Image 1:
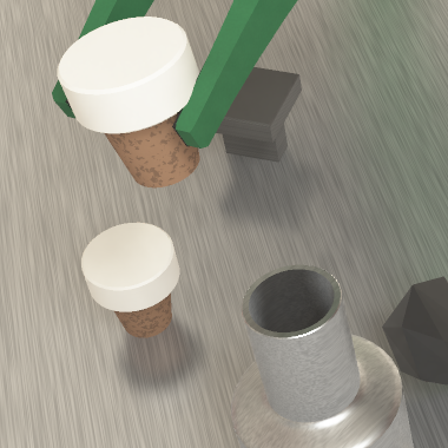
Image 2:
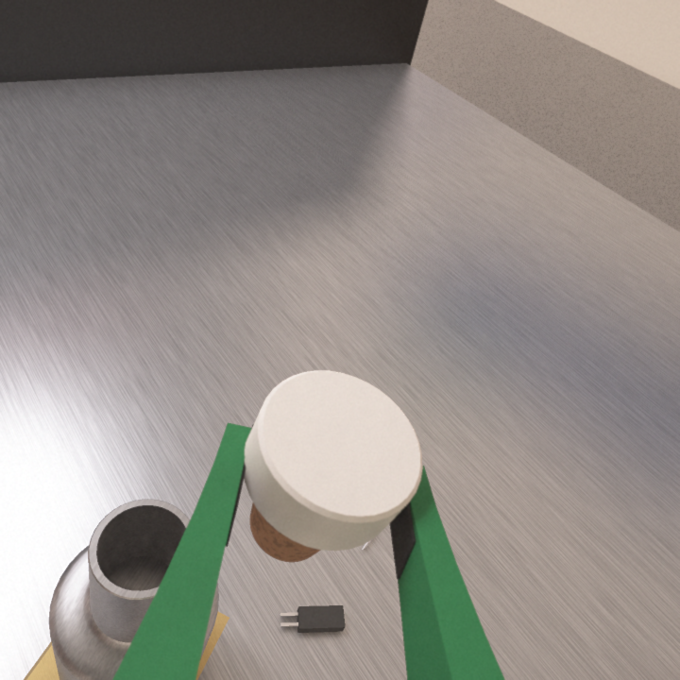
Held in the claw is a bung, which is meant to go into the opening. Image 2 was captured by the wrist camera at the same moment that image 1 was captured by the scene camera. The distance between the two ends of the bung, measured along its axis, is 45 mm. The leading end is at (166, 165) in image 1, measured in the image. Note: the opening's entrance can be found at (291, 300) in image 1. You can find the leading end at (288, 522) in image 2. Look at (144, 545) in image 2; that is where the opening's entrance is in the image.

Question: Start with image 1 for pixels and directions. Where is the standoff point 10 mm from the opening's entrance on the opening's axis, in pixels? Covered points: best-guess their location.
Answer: (286, 279)
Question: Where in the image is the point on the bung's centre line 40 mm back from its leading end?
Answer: (126, 65)
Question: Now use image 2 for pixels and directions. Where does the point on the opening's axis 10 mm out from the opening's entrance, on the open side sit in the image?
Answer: (145, 532)
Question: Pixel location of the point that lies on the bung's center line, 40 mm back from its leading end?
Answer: (337, 448)
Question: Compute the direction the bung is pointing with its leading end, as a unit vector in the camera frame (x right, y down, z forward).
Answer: [-0.35, 0.65, 0.67]
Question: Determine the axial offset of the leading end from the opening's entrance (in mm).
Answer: 46.3 mm
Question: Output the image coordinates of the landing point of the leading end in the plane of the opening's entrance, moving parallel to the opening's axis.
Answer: (258, 584)
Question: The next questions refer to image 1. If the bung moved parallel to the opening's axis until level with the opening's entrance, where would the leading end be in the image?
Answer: (198, 264)
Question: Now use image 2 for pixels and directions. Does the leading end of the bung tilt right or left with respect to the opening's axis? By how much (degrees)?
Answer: left, 4 degrees
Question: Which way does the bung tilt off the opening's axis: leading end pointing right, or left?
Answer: left
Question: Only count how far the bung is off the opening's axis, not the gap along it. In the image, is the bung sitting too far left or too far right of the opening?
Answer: Right
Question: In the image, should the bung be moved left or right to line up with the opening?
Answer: Left
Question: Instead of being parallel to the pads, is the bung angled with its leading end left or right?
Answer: left
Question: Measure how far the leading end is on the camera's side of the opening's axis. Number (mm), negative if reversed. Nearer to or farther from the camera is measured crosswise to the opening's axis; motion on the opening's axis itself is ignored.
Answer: 3.9
